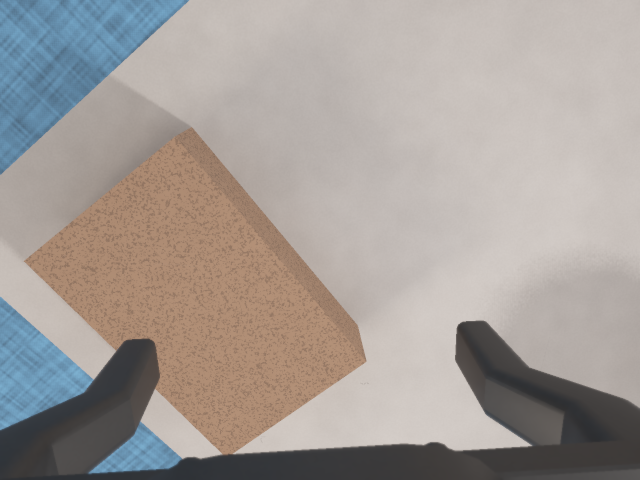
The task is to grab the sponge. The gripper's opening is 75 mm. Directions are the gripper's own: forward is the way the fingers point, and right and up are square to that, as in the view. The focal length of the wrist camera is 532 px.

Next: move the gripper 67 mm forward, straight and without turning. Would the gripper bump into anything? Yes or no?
Yes

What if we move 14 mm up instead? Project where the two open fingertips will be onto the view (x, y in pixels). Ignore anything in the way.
(148, 309) and (456, 293)

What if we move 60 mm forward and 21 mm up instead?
(192, 216) and (408, 206)
